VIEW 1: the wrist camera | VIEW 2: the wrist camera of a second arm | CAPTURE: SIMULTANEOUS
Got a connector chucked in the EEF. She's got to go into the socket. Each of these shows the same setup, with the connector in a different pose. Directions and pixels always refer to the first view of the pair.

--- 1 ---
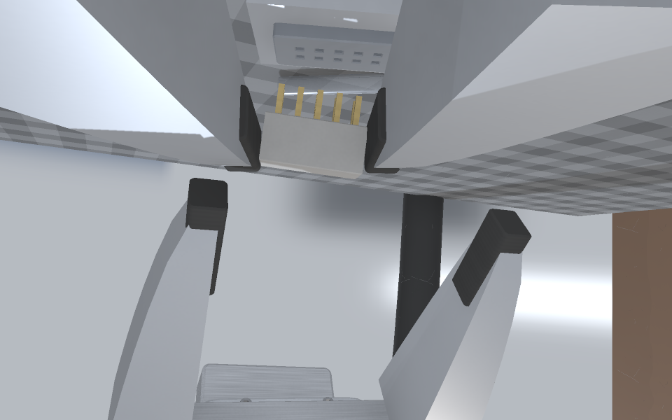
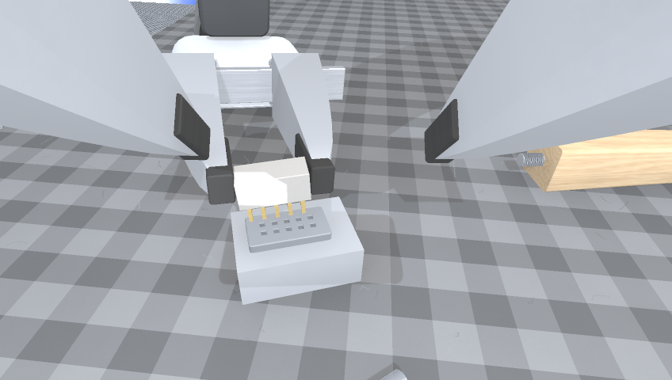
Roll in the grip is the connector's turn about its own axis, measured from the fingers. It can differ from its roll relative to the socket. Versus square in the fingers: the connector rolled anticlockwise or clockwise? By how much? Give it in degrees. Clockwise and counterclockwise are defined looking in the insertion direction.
clockwise, 4°
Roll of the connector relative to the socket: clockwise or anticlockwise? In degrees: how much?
clockwise, 4°
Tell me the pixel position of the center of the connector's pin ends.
(319, 93)
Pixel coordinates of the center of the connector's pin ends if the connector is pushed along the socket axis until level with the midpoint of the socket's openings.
(322, 58)

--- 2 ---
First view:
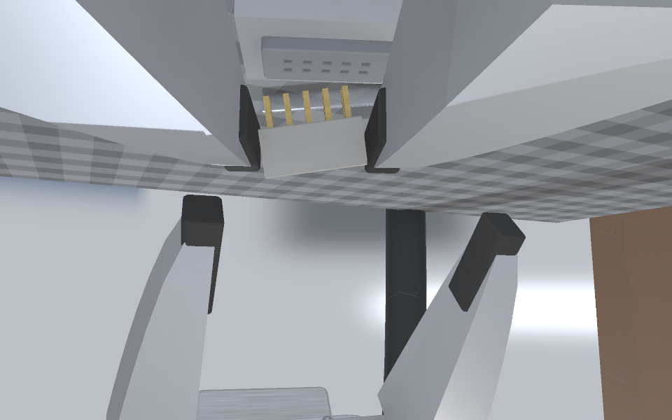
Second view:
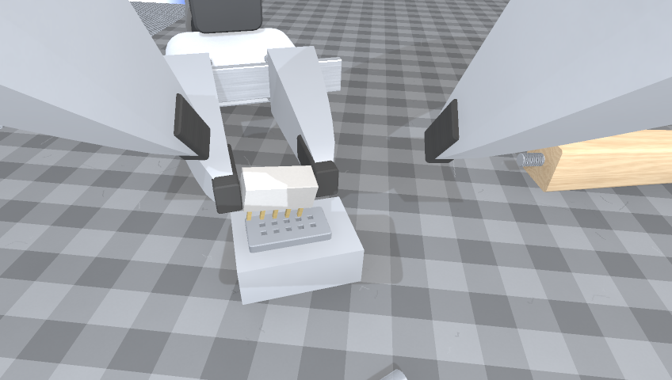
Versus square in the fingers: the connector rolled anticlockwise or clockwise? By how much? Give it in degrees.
clockwise, 1°
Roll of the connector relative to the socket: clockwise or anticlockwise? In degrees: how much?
anticlockwise, 2°
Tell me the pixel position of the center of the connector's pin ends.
(305, 92)
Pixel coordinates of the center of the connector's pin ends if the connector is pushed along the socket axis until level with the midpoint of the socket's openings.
(305, 65)
